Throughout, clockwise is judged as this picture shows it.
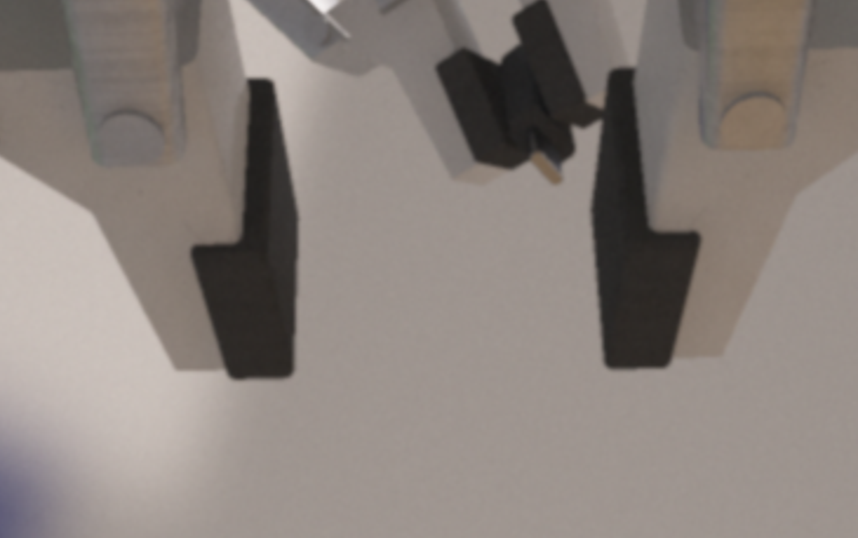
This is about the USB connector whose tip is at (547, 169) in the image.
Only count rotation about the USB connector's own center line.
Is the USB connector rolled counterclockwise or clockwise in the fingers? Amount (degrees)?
6 degrees counterclockwise
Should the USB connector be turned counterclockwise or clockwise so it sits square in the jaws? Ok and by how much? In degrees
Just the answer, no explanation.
6 degrees clockwise
